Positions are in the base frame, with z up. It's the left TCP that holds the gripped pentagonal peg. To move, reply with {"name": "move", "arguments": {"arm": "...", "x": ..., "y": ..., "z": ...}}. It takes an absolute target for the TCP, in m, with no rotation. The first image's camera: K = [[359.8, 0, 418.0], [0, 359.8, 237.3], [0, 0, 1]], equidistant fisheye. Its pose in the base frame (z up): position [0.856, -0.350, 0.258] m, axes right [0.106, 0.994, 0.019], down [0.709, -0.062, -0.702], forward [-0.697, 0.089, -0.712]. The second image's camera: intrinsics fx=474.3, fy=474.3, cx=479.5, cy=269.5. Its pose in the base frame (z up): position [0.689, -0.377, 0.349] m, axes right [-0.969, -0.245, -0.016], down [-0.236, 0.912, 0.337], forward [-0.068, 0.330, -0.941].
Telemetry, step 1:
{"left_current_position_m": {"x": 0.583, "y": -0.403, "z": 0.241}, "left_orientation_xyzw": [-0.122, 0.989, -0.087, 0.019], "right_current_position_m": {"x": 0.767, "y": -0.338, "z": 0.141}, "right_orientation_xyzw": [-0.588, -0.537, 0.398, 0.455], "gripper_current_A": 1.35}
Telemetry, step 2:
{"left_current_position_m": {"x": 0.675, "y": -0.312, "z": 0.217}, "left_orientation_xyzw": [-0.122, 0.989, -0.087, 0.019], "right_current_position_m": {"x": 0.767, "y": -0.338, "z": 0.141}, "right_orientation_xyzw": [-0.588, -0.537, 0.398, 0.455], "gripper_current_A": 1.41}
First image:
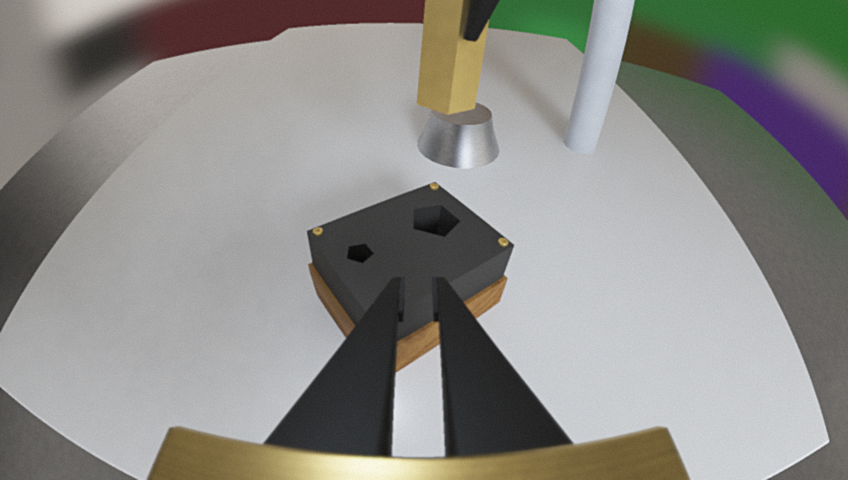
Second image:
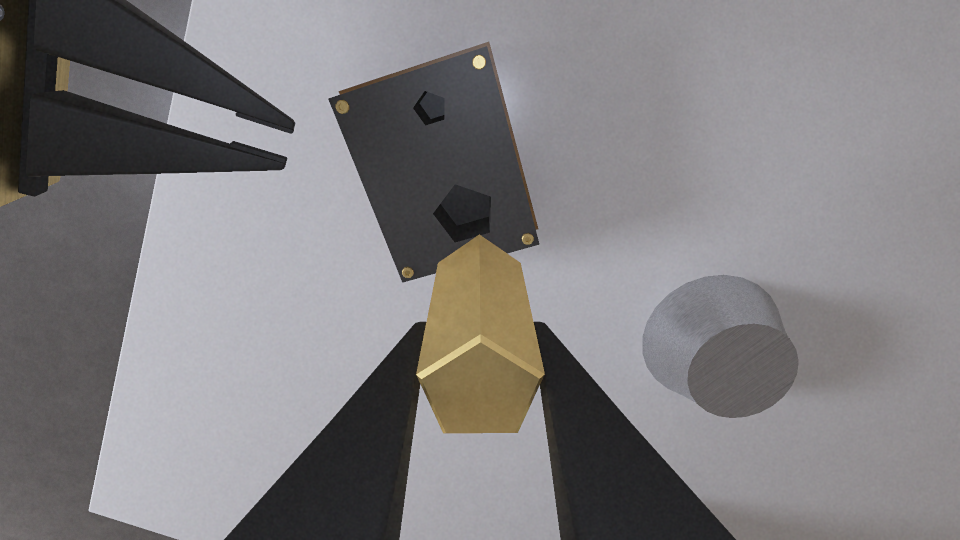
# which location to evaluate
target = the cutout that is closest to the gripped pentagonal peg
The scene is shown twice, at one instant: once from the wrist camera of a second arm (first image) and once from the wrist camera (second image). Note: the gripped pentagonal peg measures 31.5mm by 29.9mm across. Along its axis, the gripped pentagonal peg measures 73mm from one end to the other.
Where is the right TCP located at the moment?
{"x": 0.767, "y": -0.338, "z": 0.141}

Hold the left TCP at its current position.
{"name": "move", "arguments": {"arm": "left", "x": 0.675, "y": -0.312, "z": 0.217}}

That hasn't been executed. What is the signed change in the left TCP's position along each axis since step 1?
{"x": 0.092, "y": 0.091, "z": -0.024}
